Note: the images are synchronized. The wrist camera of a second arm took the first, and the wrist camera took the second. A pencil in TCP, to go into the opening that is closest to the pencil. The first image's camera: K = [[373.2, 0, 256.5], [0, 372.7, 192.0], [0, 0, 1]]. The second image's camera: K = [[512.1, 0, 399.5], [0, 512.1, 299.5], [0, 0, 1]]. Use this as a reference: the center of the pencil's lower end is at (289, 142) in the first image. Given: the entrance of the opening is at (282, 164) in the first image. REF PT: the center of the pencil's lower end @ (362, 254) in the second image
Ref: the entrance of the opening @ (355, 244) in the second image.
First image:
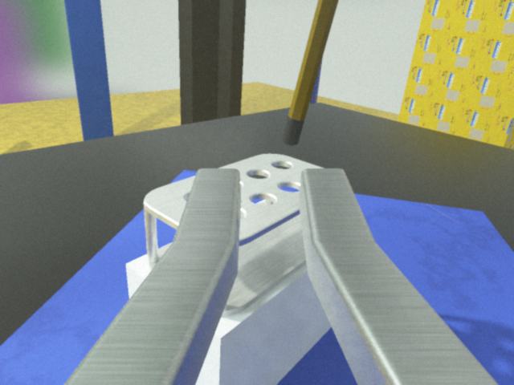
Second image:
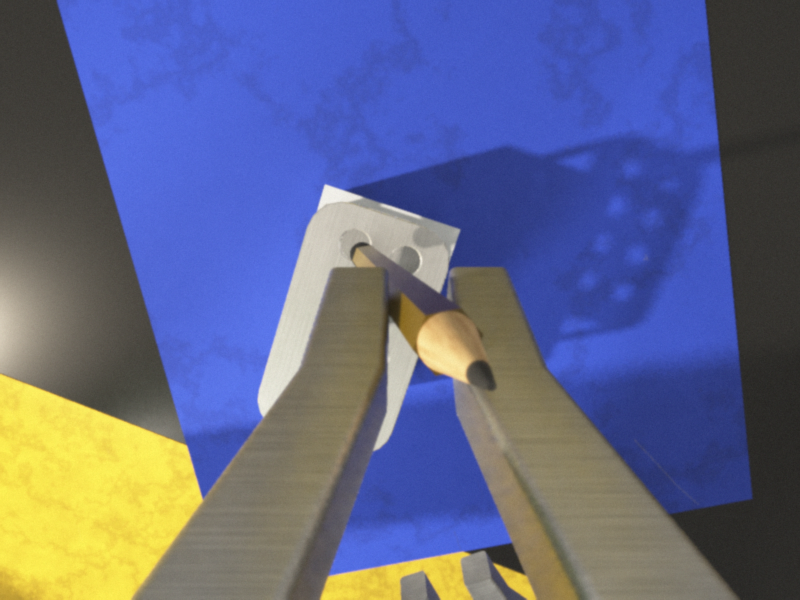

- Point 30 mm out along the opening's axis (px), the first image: (287, 112)
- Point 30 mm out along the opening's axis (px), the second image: (347, 250)
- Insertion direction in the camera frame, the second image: [0.00, -0.17, 0.99]
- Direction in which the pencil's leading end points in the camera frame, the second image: [-0.16, -0.17, 0.97]
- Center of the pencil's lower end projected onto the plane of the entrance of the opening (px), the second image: (364, 251)
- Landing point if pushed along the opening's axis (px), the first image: (286, 167)
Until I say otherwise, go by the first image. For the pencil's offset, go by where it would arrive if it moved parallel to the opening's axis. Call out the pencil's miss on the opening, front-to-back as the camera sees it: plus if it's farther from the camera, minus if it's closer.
-3.5 mm
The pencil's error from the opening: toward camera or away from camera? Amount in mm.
Toward camera, 3.5 mm.
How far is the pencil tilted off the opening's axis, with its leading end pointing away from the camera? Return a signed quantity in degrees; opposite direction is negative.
2.9
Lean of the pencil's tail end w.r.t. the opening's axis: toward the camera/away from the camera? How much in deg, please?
Toward, 2.9°
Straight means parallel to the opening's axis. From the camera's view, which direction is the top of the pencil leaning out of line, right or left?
Right
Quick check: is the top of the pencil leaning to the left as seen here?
No.
